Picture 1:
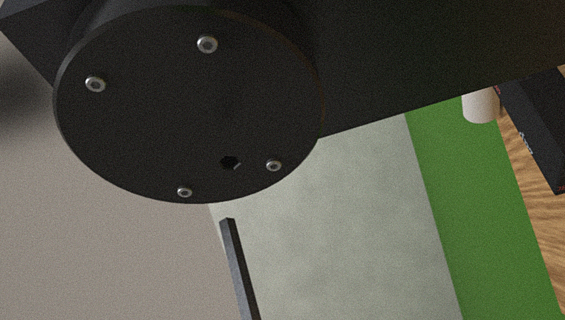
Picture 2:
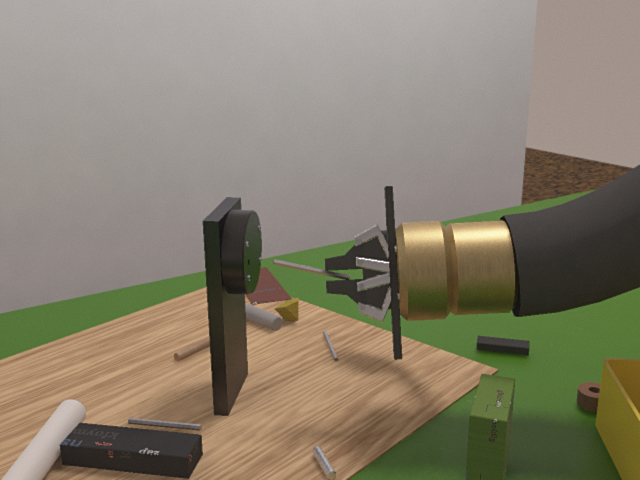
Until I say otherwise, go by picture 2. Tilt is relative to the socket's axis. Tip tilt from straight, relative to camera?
3.8° toward the camera.
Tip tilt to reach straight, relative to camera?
3.8° away from the camera.
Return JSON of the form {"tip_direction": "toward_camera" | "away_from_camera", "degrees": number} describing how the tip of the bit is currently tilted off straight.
{"tip_direction": "toward_camera", "degrees": 3.8}
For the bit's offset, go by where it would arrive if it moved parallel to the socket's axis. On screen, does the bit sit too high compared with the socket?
Yes
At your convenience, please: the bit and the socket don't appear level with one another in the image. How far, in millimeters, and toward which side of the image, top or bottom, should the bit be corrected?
Toward the bottom, 1.2 mm
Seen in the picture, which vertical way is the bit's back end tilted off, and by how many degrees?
Down, 9.9°
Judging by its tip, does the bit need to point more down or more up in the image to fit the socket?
down
